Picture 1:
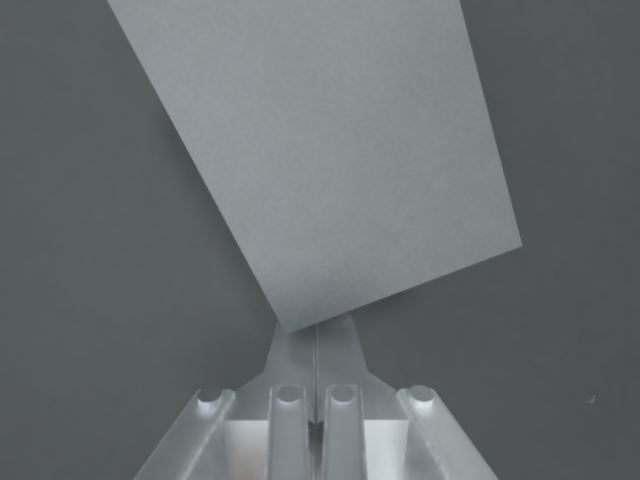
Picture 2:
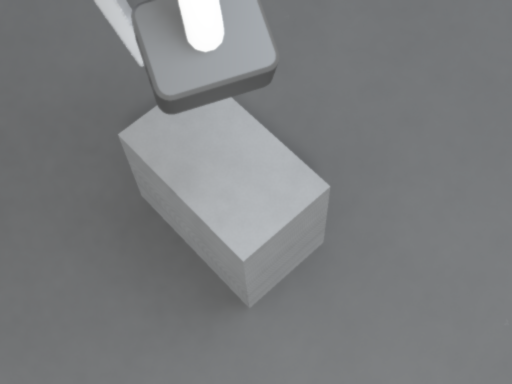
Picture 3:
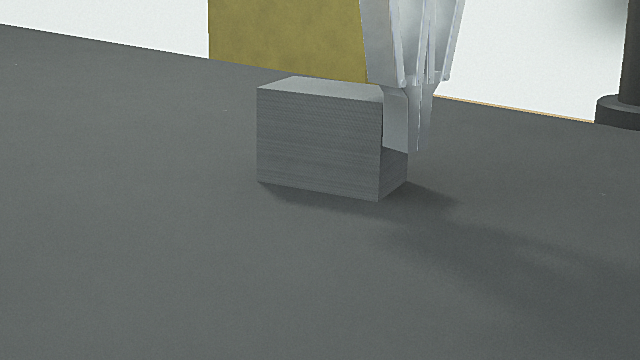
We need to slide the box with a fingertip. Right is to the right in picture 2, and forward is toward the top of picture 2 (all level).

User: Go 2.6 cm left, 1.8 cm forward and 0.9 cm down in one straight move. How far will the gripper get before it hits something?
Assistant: All the way
